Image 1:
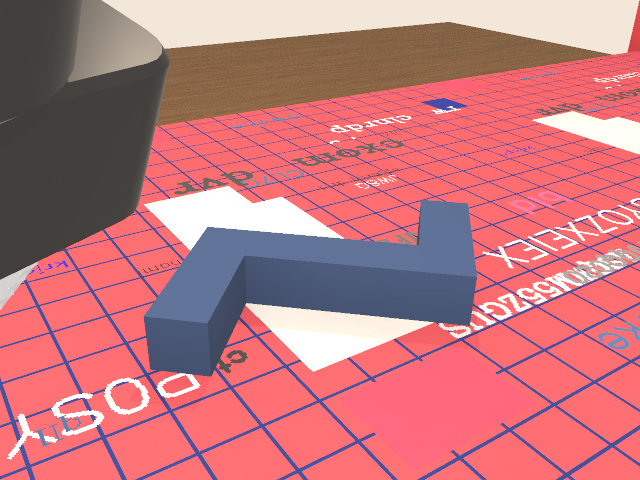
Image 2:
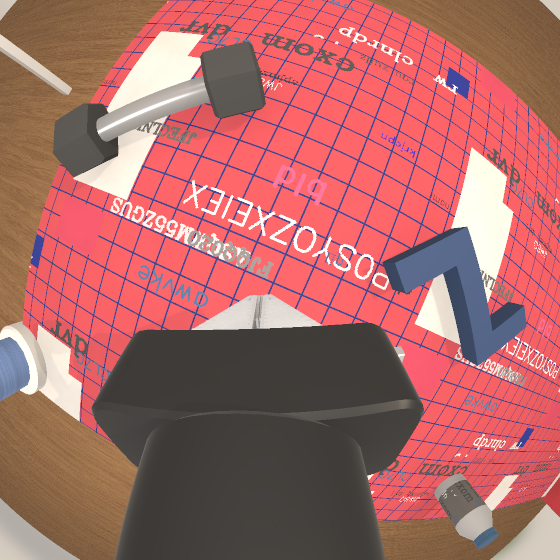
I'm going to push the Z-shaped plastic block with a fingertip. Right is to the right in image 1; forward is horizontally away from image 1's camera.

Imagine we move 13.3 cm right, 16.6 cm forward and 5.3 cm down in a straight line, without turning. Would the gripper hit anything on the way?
Yes.
